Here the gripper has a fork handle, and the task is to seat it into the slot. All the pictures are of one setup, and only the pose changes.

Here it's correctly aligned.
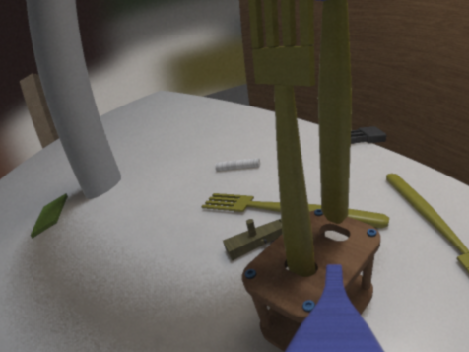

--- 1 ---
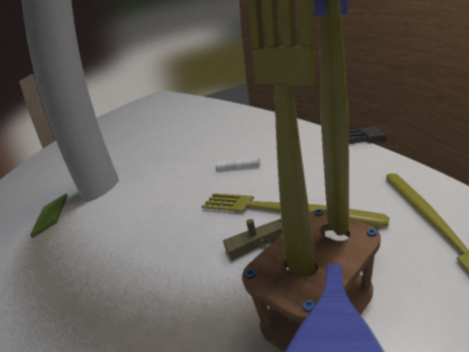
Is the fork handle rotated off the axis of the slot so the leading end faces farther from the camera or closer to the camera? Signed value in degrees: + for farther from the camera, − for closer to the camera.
3
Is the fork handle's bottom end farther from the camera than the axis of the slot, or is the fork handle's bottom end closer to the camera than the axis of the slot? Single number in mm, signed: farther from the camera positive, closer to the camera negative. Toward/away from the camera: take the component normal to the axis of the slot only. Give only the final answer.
-0.7
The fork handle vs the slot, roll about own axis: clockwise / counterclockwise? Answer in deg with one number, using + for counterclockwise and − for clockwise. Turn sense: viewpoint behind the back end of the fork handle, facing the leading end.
-28
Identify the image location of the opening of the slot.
[334, 231]

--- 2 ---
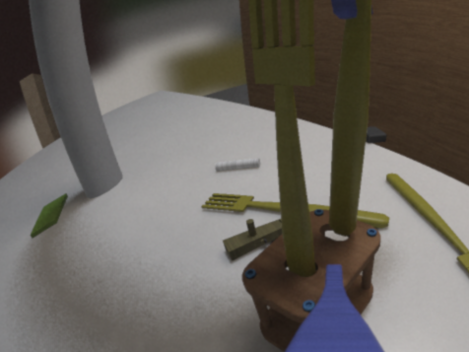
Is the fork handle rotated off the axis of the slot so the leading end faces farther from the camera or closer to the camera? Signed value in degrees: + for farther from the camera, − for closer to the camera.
0
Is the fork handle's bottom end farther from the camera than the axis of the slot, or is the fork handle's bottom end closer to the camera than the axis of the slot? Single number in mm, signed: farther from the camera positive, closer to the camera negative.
-0.8
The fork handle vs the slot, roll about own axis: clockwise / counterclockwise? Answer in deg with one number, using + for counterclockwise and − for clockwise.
11
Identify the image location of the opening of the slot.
[334, 231]

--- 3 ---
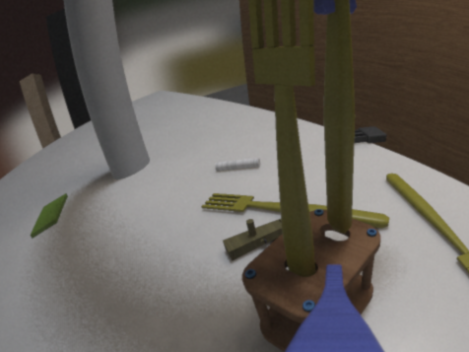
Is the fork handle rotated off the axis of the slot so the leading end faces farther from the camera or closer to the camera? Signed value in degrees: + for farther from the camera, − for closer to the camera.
2
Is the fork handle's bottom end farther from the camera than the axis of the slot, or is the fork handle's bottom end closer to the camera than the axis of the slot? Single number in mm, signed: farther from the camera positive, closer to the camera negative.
-0.4
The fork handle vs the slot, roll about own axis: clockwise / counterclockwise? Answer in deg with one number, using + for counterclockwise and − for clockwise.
-14
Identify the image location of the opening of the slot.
[334, 231]

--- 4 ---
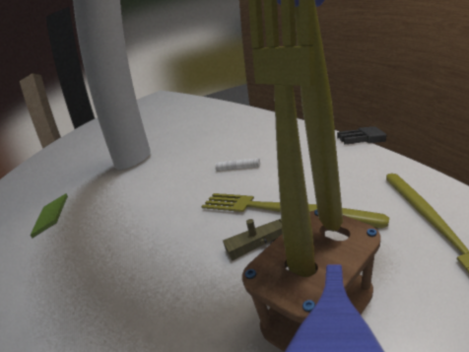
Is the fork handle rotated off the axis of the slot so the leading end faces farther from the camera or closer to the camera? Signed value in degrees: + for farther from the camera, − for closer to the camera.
-4
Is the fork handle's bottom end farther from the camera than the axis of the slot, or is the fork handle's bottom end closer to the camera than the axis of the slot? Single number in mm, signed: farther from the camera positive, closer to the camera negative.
-3.9
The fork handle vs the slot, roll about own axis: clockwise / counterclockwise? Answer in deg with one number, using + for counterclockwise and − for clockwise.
-16
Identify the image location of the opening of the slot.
[334, 231]

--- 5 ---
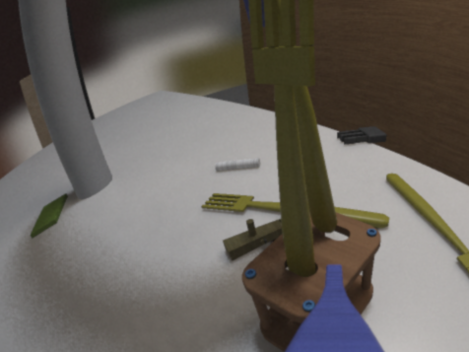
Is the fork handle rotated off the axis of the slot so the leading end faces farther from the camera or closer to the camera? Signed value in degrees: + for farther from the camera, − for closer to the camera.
-2
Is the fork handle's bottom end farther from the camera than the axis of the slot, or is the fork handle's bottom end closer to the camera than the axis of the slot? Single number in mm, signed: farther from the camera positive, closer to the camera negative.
0.6
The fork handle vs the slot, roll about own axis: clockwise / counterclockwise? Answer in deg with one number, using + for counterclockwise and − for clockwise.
0
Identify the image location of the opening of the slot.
[334, 231]

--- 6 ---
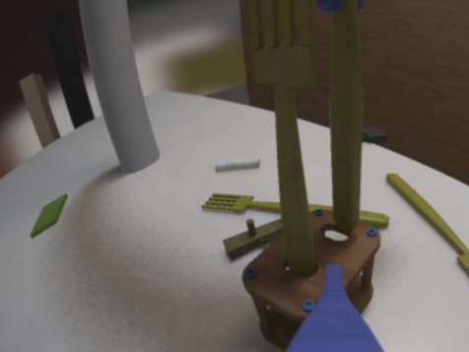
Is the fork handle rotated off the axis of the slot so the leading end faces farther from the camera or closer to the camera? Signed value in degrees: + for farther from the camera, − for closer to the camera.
-1
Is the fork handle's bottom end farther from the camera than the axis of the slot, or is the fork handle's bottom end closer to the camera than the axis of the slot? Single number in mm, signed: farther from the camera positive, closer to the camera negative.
-0.8
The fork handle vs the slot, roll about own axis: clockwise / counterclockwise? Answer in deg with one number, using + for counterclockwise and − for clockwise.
-3
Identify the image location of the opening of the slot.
[334, 231]

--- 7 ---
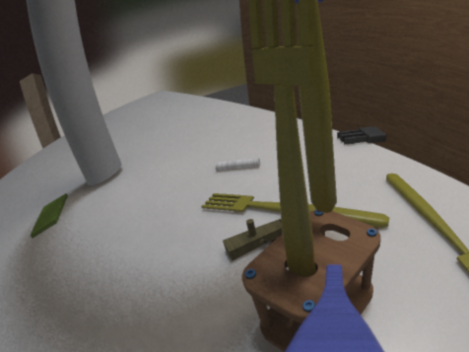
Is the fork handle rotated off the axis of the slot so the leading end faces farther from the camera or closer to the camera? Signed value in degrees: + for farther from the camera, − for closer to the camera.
-10
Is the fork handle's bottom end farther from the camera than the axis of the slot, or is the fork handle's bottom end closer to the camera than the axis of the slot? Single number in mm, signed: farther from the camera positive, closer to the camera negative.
3.3
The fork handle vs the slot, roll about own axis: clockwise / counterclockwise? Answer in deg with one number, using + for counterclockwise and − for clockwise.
1
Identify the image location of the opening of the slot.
[334, 231]
